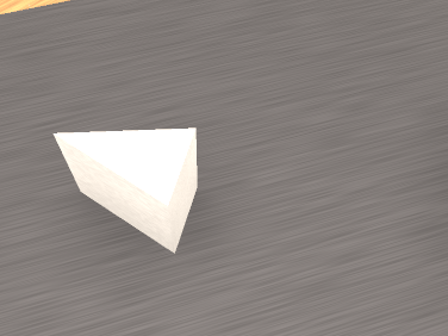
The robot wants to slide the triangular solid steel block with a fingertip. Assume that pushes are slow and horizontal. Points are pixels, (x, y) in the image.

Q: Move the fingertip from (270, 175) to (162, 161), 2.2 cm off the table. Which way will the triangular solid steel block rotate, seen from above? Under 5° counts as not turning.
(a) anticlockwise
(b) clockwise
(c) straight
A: a
